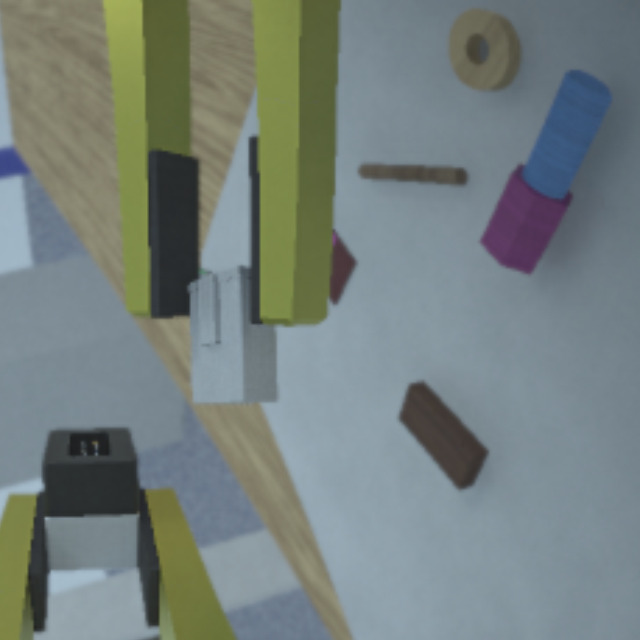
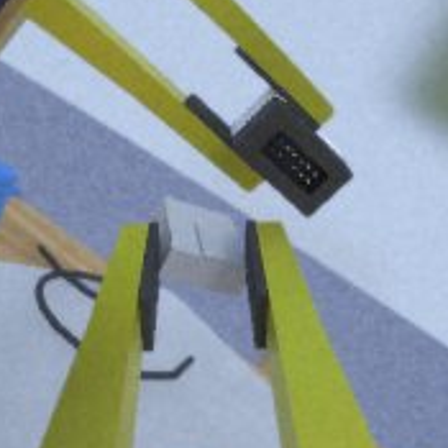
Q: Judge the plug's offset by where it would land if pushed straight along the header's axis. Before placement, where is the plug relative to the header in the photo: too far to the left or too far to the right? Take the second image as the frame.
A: It's too far to the left.
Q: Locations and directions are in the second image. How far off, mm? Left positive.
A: 32.0 mm
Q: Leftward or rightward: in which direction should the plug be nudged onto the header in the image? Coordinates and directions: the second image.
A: Rightward
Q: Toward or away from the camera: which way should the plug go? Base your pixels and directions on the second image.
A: Toward the camera
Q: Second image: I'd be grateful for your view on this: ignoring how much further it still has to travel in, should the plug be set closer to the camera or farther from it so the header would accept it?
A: closer
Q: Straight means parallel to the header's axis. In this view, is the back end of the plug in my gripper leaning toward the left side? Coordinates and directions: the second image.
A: No
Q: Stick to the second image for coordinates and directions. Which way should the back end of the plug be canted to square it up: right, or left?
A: It should be canted left.
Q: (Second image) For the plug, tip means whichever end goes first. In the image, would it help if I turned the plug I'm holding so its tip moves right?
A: Yes
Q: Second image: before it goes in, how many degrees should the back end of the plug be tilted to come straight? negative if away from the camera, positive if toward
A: +9°
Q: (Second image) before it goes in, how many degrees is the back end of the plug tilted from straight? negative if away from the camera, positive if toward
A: -9°
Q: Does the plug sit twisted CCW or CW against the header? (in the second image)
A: It sits twisted 19° CCW.
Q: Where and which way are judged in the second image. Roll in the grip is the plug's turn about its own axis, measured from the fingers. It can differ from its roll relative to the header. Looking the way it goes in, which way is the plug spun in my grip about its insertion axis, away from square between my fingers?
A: Clockwise
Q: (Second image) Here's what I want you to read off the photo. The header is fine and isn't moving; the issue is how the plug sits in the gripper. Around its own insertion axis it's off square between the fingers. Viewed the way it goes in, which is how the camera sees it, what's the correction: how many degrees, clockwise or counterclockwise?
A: 25 degrees counterclockwise
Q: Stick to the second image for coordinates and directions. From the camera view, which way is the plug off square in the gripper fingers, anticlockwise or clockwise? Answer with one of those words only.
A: clockwise
